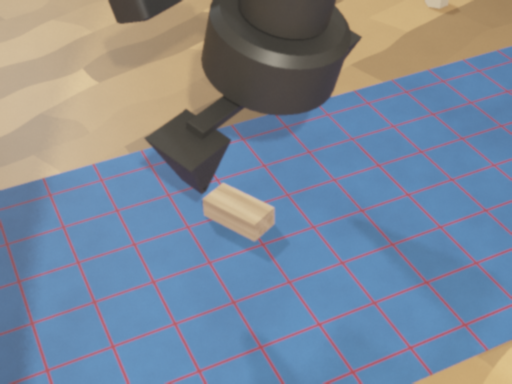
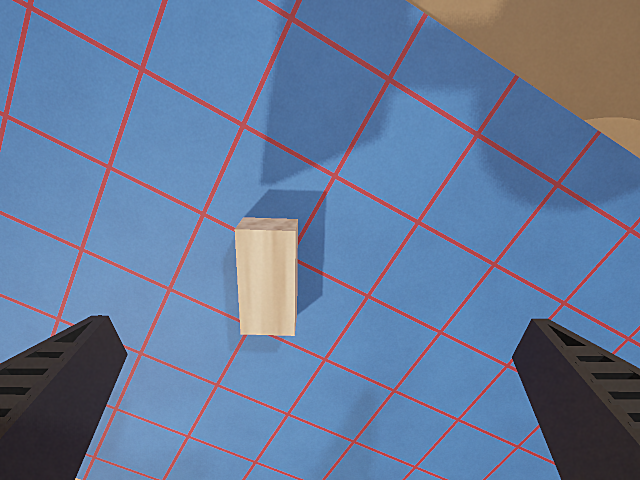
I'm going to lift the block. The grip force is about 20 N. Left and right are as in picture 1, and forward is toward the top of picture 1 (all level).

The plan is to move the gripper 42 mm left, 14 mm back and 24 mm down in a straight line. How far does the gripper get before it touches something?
All the way
